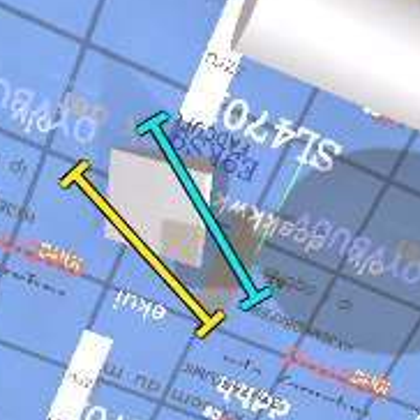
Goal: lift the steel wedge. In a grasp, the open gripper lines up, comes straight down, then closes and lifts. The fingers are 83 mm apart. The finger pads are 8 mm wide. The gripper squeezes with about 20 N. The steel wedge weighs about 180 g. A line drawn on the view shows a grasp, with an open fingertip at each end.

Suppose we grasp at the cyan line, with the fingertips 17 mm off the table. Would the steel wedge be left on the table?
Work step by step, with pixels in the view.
Open fingertips: (152, 123) and (255, 298)
Way in: clear.
The fingers overlap it by 11 mm from their tips.
They meet a corner or a slope.
That's too steep for friction to hold.
Answer: Yes.
